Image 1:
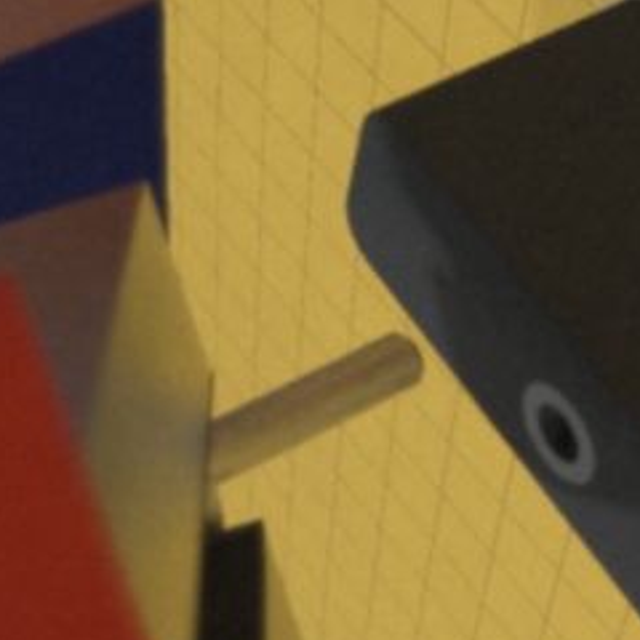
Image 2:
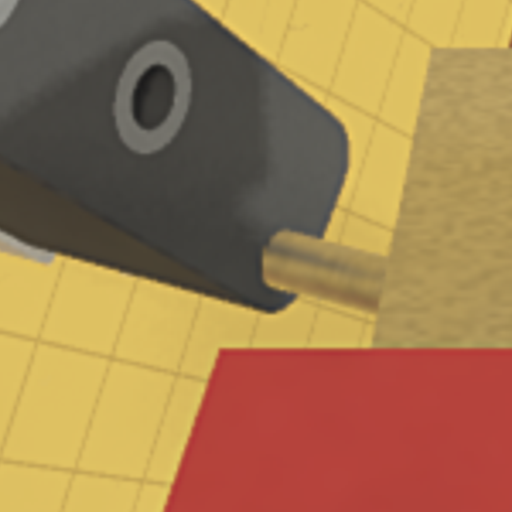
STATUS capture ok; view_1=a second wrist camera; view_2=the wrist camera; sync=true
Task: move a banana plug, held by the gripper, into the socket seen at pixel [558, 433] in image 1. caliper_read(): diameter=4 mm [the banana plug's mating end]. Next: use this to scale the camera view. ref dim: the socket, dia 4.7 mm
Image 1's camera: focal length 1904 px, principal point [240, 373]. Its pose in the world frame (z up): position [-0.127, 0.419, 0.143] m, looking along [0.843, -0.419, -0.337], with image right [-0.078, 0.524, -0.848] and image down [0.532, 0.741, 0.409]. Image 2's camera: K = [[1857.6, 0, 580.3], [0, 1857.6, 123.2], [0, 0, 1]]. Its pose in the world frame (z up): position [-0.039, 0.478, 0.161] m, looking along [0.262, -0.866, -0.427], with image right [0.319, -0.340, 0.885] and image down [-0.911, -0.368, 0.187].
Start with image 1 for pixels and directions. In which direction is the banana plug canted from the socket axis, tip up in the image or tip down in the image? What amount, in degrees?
0 deg
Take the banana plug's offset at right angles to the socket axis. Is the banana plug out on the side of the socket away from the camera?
No
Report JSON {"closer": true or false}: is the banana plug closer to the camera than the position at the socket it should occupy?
{"closer": true}
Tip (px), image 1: [411, 354]
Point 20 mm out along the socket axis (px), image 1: [322, 558]
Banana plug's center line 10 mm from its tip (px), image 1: [287, 416]
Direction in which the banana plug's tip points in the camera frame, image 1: [0.85, -0.41, 0.34]
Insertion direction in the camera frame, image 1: [0.85, -0.41, 0.34]
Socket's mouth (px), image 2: [153, 97]
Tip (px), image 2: [272, 256]
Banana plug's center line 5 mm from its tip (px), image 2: [332, 272]
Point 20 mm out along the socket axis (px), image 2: [398, 153]
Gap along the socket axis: 9.1 mm
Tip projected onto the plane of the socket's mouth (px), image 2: [168, 228]
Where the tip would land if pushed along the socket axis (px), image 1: [519, 301]
